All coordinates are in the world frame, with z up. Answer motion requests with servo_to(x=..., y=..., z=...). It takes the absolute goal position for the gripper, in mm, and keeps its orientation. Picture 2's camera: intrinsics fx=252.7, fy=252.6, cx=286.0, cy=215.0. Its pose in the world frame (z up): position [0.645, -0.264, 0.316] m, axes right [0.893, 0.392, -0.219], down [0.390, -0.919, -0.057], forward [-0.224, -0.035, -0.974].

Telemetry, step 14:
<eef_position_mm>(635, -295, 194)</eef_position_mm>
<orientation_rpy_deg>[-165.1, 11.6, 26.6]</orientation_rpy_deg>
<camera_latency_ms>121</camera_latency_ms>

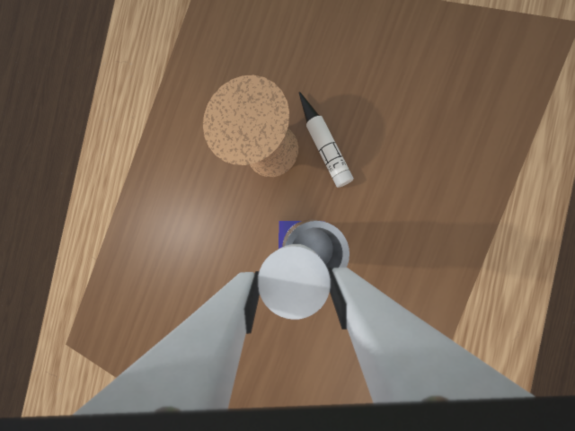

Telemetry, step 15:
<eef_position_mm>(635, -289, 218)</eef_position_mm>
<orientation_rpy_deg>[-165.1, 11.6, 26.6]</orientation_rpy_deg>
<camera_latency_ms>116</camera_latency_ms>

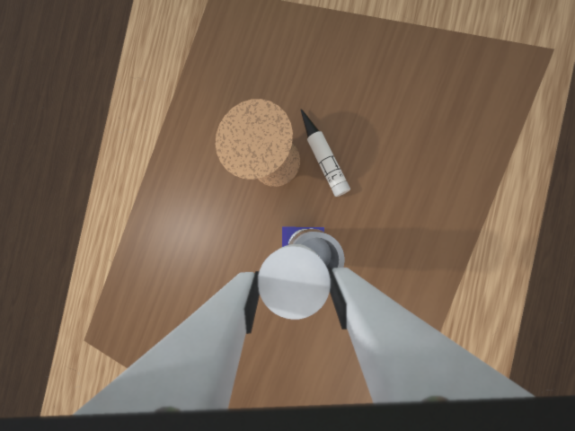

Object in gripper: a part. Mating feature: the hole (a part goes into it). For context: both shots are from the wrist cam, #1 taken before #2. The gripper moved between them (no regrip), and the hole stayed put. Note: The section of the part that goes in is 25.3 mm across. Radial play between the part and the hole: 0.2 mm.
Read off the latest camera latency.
116 ms
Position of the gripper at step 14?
(635, -295, 194)
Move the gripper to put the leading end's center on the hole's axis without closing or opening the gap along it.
servo_to(x=646, y=-283, z=215)
